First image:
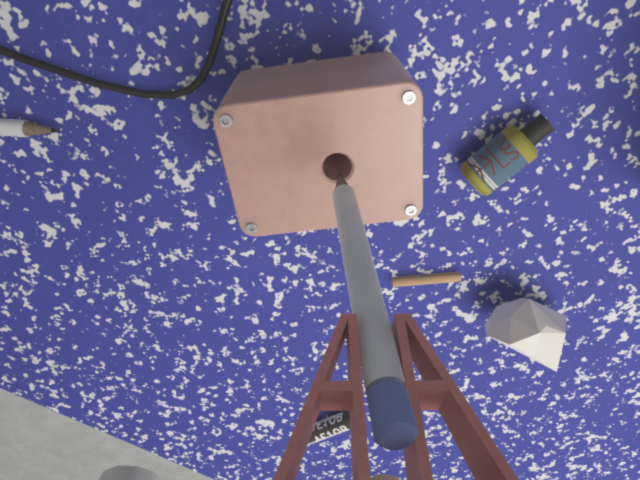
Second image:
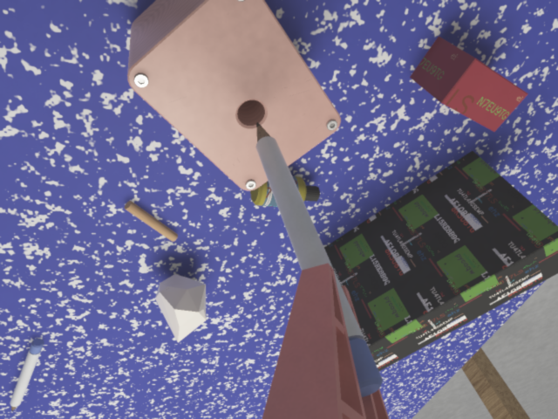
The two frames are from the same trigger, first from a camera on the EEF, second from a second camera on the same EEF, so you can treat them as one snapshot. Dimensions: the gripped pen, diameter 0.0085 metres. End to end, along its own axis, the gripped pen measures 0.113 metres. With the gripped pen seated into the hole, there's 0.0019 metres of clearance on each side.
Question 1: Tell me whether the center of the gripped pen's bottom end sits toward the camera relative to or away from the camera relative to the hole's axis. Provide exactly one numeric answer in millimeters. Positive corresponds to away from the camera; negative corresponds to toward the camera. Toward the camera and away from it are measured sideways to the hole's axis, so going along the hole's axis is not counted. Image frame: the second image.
0.4
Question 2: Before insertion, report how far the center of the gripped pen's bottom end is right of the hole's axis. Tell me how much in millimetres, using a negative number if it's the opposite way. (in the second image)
0.7
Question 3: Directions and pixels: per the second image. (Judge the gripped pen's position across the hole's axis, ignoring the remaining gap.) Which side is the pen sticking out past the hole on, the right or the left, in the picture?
right
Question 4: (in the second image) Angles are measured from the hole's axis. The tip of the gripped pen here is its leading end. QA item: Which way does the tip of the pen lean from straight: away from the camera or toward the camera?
The tip leans 3° toward the camera.
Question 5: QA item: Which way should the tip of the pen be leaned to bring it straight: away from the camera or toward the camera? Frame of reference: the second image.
The tip should be leaned 3° away from the camera.
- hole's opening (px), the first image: (337, 168)
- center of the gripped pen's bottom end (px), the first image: (339, 174)
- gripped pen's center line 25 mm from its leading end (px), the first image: (346, 206)
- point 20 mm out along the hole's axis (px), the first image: (339, 190)
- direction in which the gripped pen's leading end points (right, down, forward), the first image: [-0.06, -0.56, 0.83]
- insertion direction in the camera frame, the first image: [-0.01, -0.54, 0.84]
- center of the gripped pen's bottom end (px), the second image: (257, 123)
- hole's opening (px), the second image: (251, 114)
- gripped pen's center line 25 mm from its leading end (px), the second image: (271, 158)
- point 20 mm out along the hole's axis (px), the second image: (261, 137)
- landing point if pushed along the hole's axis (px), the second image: (253, 114)
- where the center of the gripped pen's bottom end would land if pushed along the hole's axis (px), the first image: (338, 166)
